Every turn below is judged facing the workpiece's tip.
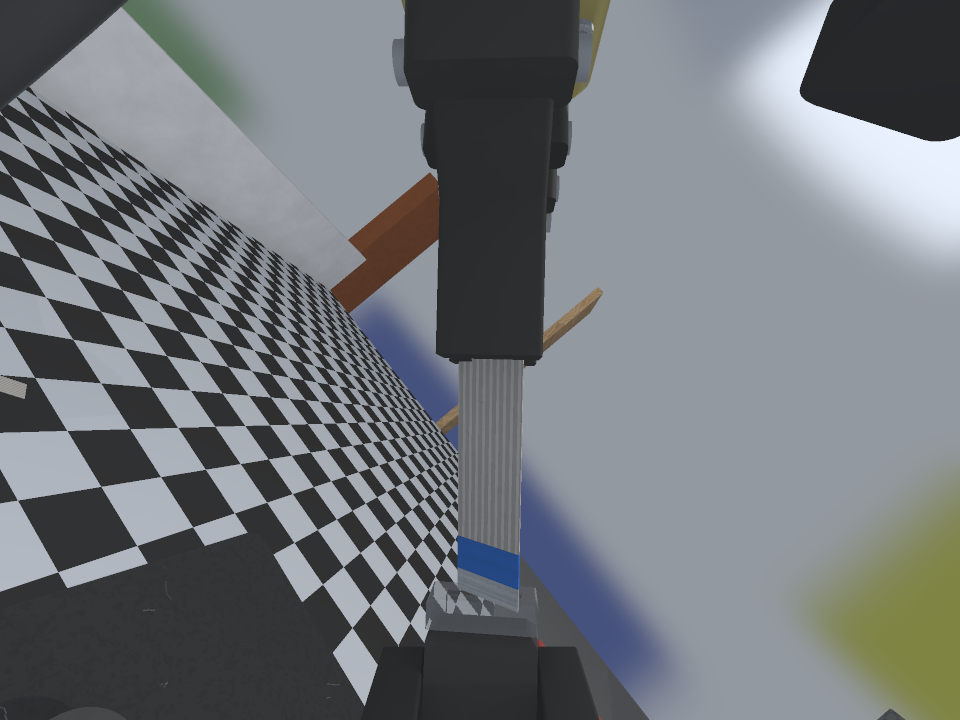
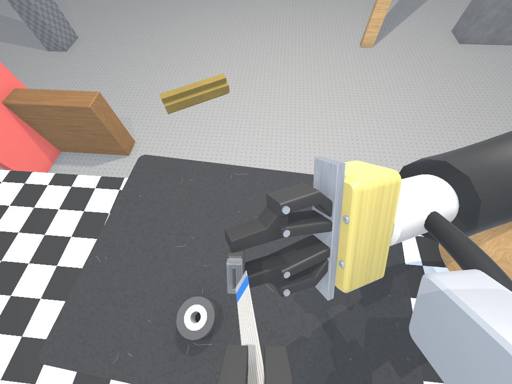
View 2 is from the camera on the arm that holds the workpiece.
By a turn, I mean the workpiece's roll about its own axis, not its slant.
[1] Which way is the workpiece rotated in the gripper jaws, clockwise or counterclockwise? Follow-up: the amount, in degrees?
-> counterclockwise, 27°
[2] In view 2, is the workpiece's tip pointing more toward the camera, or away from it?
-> away
